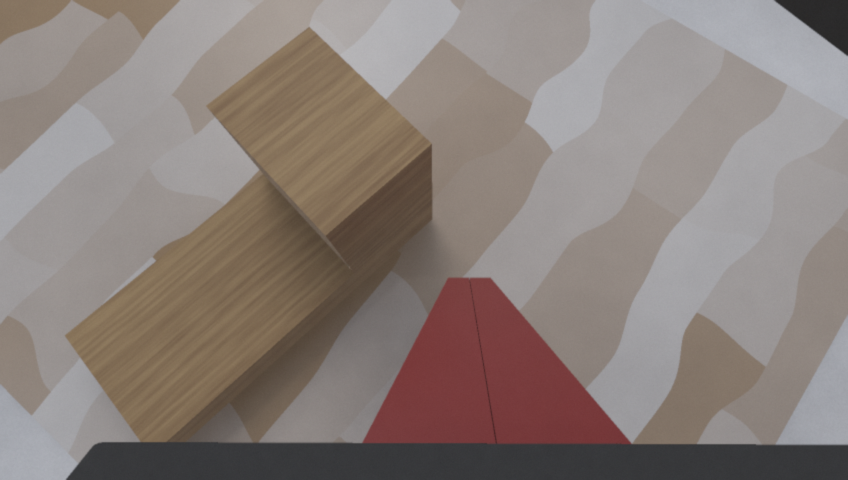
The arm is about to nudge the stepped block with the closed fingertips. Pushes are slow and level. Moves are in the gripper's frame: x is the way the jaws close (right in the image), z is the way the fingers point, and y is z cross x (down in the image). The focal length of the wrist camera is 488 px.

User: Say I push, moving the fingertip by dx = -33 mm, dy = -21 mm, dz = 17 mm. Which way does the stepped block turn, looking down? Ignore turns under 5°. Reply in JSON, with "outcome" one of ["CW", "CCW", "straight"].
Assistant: {"outcome": "CCW"}

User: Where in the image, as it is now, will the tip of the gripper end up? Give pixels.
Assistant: [359, 214]

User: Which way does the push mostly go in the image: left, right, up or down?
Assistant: left

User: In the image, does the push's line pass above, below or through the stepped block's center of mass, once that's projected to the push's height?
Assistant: Above it
